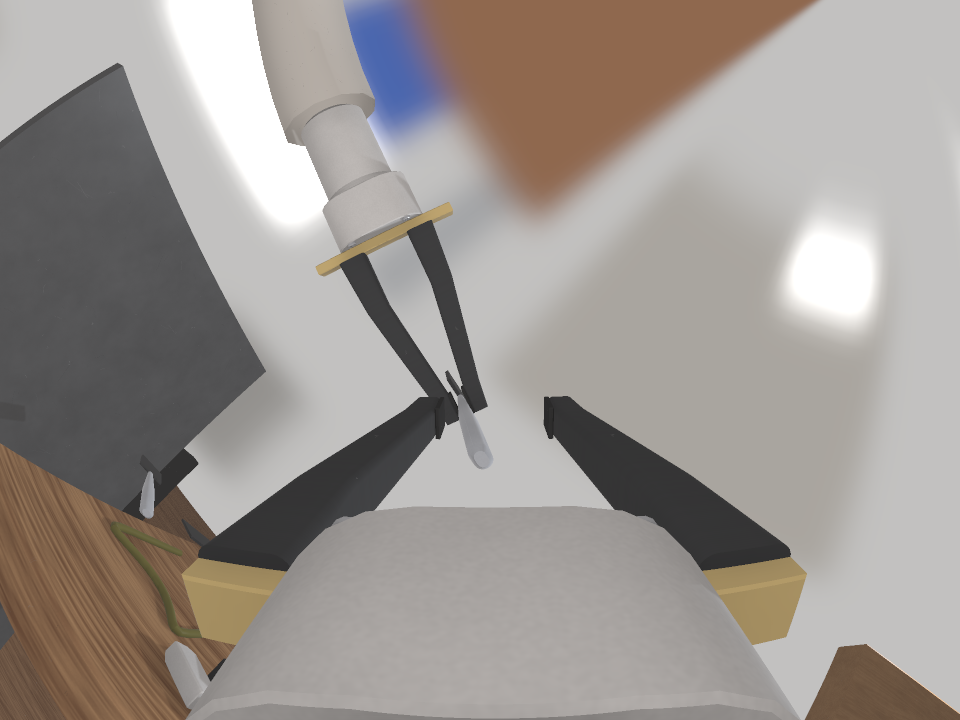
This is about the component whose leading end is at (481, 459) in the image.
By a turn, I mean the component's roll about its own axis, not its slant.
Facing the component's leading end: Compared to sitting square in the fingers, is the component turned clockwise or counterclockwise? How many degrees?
Counterclockwise, 7.3°
